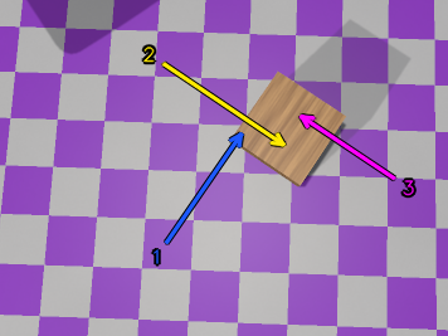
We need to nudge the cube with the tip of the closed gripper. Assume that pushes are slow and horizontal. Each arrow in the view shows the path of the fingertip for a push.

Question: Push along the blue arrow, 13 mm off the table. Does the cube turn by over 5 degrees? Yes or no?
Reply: Yes
